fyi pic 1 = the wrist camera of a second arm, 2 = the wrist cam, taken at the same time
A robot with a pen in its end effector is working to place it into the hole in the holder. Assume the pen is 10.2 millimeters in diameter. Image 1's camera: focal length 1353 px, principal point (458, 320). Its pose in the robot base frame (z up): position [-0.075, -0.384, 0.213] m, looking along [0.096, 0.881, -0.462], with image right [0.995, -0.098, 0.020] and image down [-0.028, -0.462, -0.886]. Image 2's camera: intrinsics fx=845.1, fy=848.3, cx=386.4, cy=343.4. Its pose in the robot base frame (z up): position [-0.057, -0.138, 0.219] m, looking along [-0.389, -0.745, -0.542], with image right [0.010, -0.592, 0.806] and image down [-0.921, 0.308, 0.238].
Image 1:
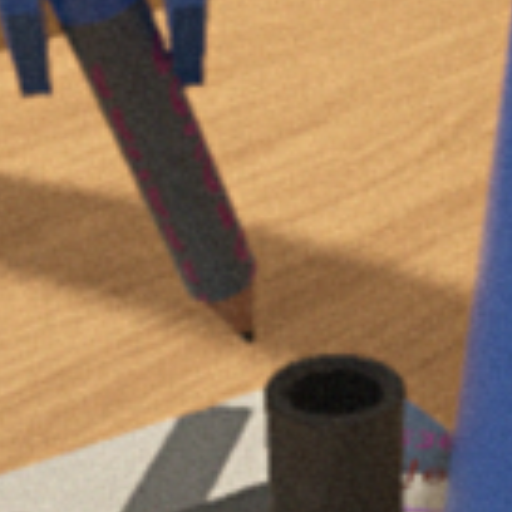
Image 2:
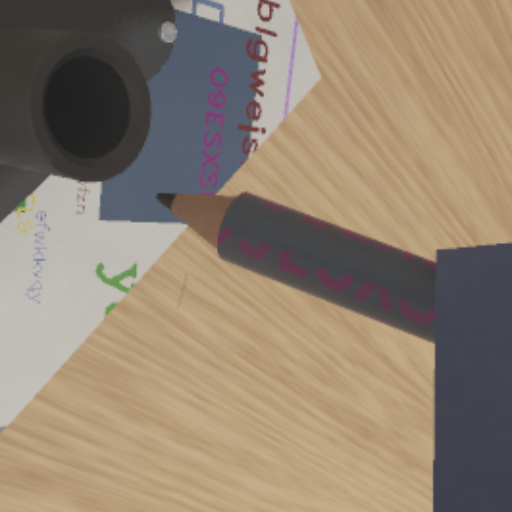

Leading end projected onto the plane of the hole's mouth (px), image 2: (118, 187)

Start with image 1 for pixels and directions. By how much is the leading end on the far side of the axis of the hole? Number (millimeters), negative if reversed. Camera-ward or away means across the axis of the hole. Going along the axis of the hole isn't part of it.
-2

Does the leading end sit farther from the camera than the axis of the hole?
No
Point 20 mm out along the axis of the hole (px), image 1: (331, 261)
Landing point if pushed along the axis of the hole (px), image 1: (253, 397)
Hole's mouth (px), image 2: (94, 109)
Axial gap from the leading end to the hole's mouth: 9 mm

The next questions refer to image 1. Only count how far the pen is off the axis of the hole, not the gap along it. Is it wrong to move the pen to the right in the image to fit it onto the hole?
No

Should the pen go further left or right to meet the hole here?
right

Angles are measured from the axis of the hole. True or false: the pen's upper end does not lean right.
true

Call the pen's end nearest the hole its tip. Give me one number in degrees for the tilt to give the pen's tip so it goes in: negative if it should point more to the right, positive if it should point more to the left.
+15°
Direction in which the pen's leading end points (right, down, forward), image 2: [-0.91, -0.36, 0.21]
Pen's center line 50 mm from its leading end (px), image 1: (117, 43)
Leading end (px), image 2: (158, 196)
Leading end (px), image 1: (250, 341)

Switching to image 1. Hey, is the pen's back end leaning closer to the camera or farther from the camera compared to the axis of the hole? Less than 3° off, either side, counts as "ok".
Closer

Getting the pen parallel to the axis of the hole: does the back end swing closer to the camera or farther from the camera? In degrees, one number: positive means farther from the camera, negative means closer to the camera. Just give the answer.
+16
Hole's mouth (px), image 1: (334, 386)
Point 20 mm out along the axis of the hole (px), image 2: (190, 122)
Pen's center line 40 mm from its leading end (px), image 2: (413, 294)

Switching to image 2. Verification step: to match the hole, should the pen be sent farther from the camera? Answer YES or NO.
NO

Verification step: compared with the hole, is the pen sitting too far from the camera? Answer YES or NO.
YES
